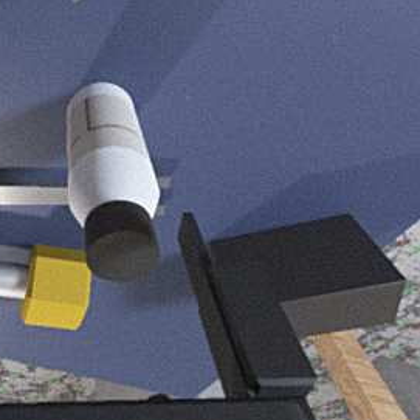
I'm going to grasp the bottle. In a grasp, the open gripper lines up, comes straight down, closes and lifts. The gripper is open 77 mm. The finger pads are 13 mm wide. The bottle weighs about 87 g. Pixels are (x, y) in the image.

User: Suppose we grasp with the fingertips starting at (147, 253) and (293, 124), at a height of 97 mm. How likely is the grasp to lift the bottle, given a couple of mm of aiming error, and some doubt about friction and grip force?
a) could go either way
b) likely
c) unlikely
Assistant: c
